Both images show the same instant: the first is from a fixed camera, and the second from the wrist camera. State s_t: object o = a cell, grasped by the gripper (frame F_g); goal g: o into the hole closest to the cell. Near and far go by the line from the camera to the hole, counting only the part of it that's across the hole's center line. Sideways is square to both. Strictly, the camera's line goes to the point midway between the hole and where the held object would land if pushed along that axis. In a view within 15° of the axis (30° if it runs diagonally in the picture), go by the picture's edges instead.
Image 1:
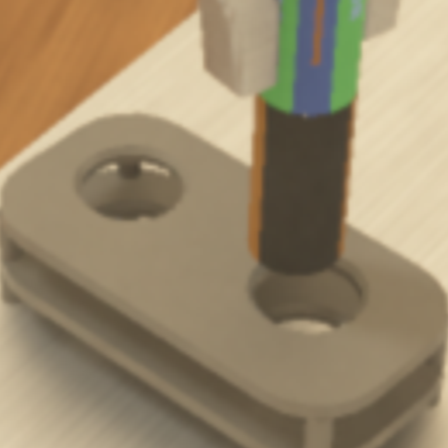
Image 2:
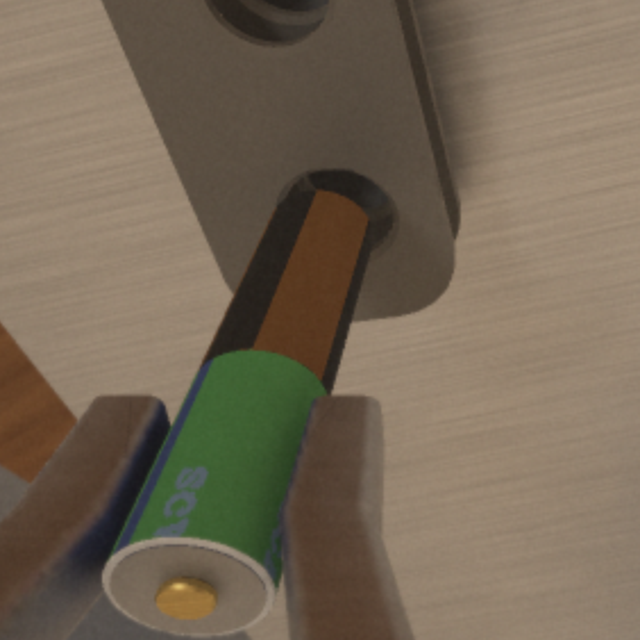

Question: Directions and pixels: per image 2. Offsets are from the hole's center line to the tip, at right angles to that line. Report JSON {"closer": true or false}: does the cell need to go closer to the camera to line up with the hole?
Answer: {"closer": false}
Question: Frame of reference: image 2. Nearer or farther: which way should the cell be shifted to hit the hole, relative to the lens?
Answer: Farther
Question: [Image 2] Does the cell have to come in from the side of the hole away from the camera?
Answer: No
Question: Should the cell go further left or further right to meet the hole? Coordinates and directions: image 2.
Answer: right
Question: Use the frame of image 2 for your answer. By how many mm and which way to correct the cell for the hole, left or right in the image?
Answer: 2 mm right
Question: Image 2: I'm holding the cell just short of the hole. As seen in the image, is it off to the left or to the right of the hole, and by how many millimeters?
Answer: To the left, 2 mm
